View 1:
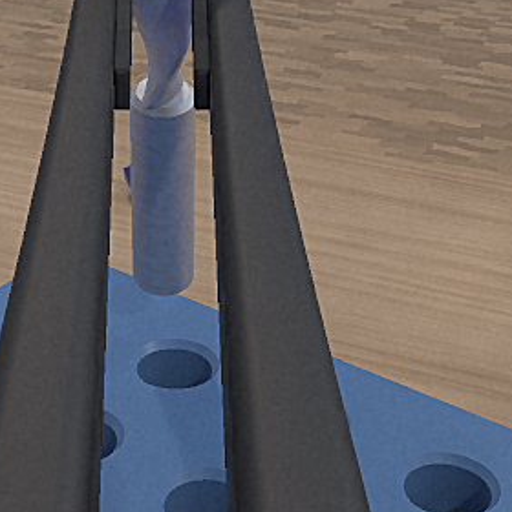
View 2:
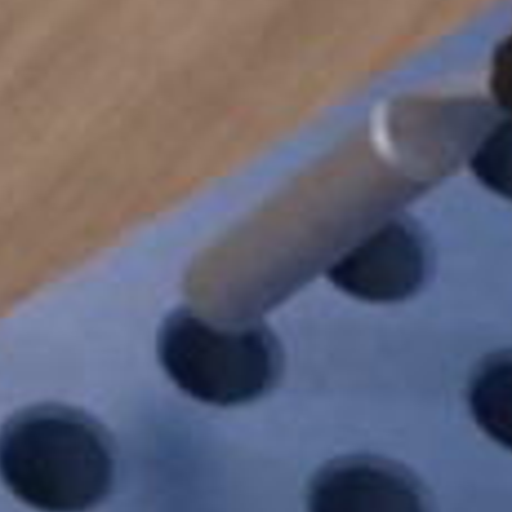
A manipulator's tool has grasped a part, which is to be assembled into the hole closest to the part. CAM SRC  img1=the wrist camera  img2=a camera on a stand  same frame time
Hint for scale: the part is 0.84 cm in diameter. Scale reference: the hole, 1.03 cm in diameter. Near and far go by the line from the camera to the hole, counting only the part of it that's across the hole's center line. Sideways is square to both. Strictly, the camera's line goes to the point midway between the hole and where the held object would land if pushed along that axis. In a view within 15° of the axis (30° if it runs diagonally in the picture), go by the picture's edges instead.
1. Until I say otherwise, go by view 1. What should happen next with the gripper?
Swing the part's upper end 17 degrees away from the camera, pivoting on its lower end. Shift the part 1.6 mm right and 3.0 mm toward the camera. Then push it straight in.
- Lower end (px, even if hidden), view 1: x=163, y=277
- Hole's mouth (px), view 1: x=174, y=363
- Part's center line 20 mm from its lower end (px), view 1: x=162, y=165
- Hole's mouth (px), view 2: x=219, y=353
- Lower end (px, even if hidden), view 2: x=215, y=296
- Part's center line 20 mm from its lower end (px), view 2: x=338, y=199
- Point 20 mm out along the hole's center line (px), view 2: x=277, y=239
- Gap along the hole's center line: 11.2 mm
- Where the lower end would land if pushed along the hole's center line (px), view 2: x=185, y=358
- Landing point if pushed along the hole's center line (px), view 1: x=162, y=350
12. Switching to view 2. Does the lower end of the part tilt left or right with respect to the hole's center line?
Left
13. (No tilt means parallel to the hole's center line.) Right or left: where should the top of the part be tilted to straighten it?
left
